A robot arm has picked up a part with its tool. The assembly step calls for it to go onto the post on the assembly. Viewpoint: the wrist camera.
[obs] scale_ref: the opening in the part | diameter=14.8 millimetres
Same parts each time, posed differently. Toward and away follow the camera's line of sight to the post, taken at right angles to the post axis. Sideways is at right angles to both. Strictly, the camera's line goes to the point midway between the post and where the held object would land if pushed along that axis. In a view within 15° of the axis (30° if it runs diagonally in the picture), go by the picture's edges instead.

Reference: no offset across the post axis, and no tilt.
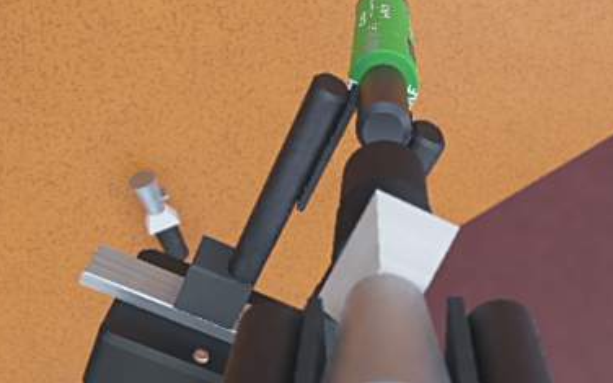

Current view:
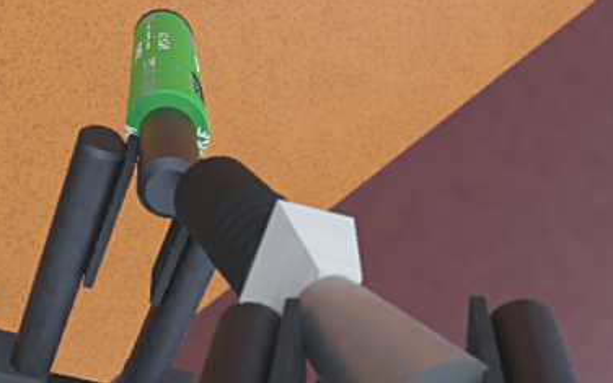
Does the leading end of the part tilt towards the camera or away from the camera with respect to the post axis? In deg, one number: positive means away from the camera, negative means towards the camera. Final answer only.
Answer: 1
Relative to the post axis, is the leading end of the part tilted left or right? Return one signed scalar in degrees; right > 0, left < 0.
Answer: -17
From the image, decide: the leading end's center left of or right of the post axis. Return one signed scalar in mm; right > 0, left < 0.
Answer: 9.4
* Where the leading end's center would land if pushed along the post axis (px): (214, 191)

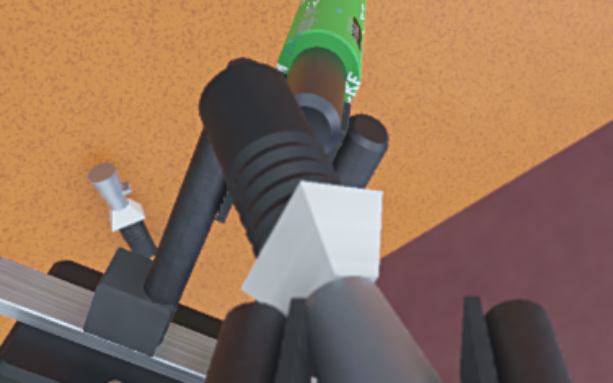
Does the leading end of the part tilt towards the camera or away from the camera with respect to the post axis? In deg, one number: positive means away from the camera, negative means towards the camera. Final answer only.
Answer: -12
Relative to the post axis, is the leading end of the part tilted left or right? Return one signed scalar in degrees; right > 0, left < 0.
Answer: -29
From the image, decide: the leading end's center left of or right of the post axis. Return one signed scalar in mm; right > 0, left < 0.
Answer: -13.6
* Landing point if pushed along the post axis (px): (247, 92)

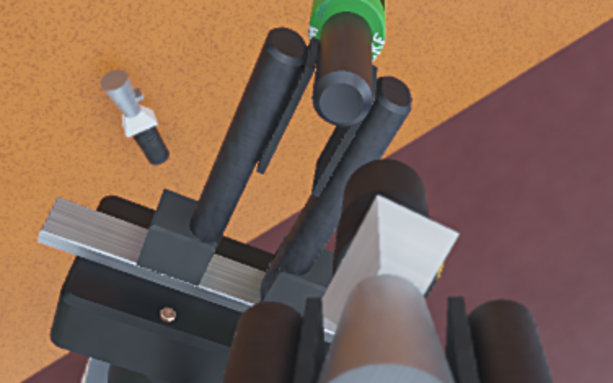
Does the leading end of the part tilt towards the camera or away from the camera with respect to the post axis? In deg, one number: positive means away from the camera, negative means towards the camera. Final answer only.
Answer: 15
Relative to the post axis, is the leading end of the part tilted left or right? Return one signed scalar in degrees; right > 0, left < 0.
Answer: 1
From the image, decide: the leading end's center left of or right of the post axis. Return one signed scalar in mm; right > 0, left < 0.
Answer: 10.6
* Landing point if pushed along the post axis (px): (384, 145)

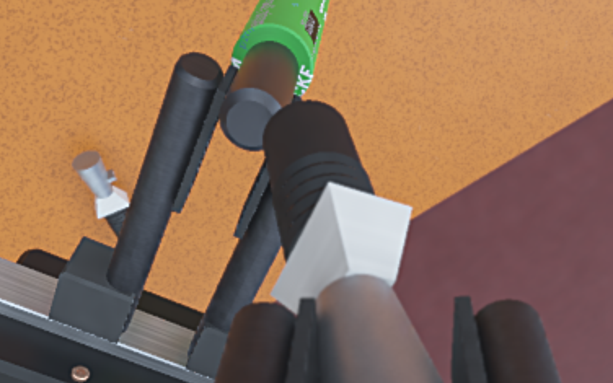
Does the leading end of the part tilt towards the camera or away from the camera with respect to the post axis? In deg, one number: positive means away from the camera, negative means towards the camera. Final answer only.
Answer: -4
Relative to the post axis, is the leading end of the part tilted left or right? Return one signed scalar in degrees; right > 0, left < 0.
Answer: -15
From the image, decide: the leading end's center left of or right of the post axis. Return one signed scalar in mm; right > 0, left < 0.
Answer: 12.1
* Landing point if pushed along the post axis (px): (307, 132)

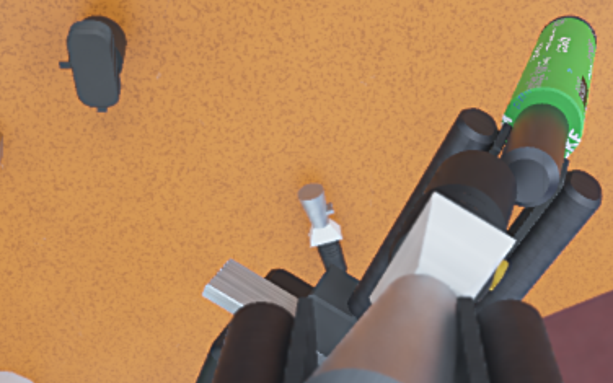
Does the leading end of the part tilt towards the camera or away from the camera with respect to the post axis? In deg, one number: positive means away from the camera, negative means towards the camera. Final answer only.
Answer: 0
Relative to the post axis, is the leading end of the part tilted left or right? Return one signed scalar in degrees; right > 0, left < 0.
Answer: 0
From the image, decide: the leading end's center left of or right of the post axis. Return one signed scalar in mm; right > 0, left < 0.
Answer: -9.8
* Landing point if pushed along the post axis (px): (480, 177)

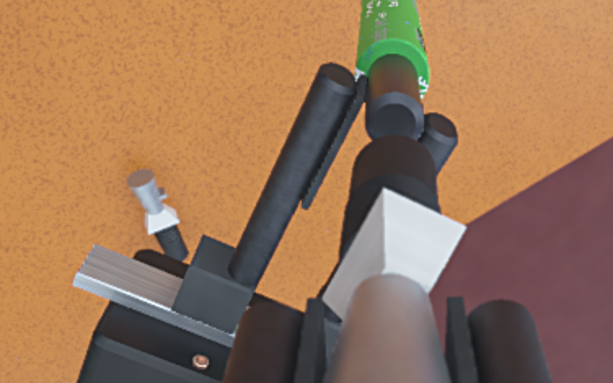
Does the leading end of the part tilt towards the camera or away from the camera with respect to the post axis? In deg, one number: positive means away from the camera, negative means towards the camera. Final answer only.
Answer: -1
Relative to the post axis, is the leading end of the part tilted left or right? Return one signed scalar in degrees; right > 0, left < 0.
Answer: 2
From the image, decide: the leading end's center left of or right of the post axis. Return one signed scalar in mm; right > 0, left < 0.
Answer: -0.5
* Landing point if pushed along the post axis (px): (392, 141)

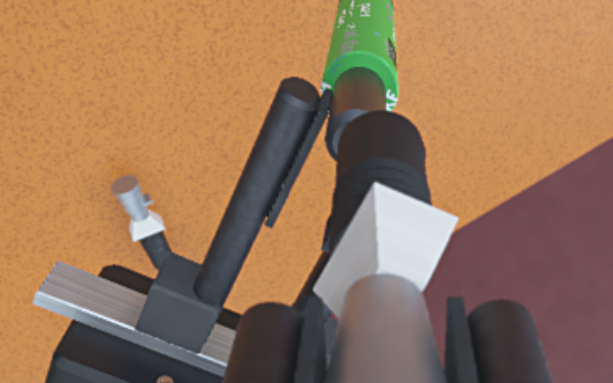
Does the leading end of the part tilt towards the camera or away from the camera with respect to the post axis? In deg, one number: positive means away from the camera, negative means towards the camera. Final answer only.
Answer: -7
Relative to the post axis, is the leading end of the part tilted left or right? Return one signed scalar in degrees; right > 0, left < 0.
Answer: -1
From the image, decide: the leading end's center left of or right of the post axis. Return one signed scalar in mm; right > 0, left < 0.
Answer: 5.6
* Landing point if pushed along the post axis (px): (380, 131)
